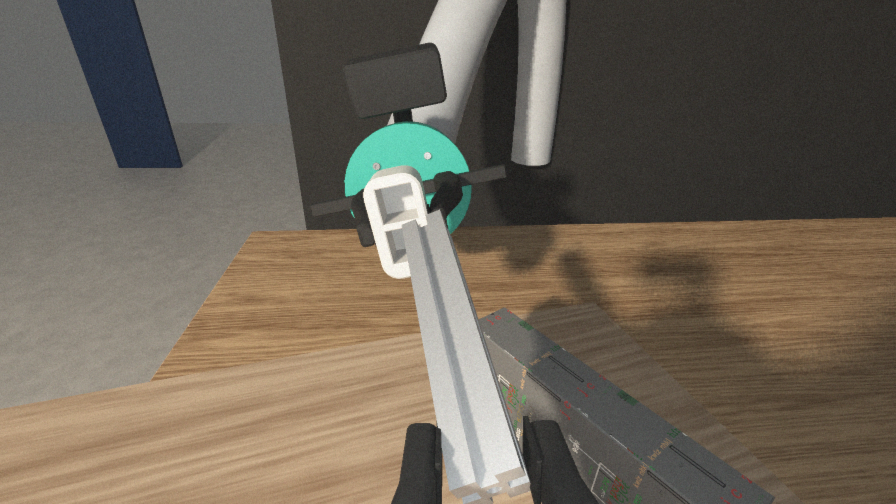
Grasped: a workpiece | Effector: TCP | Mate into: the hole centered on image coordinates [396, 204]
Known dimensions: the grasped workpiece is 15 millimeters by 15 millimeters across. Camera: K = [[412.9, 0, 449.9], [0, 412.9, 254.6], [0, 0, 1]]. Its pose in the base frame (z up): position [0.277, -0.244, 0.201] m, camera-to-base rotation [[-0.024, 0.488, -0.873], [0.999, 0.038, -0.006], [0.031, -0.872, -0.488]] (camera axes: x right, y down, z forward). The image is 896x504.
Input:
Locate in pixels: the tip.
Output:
(427, 232)
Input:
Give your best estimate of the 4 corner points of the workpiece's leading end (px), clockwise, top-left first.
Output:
(401, 224), (439, 209), (452, 239), (416, 253)
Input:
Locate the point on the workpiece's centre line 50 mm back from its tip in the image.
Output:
(454, 336)
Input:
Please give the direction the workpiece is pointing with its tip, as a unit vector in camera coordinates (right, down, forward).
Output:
[-0.19, -0.64, 0.75]
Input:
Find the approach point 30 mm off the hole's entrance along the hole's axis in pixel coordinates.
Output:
(392, 223)
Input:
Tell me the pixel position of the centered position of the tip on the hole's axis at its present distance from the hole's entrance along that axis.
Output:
(391, 224)
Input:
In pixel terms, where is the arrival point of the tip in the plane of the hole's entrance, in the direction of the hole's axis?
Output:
(426, 211)
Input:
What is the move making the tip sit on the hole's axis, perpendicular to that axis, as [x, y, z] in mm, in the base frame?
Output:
[0.6, -13.2, 2.9]
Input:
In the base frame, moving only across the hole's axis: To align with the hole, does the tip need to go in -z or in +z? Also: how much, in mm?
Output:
+z, 3 mm
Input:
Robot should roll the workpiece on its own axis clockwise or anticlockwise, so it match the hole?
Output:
clockwise
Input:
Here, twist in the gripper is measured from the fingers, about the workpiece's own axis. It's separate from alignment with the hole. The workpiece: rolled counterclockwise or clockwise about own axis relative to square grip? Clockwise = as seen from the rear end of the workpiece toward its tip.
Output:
counterclockwise
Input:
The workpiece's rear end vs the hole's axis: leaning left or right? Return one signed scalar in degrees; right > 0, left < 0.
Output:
8
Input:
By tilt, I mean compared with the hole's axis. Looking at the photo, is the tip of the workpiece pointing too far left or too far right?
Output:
It's pointing too far left.
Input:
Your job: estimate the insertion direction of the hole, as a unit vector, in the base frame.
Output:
[-0.98, -0.08, -0.16]
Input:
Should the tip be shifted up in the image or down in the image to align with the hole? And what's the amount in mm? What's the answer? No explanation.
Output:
up, 3 mm
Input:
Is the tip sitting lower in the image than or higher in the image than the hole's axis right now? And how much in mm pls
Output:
lower, 3 mm
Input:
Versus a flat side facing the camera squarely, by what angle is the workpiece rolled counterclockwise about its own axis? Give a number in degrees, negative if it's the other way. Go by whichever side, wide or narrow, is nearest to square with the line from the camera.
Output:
9
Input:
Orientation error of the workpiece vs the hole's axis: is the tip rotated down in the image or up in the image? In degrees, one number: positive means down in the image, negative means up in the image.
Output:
-20
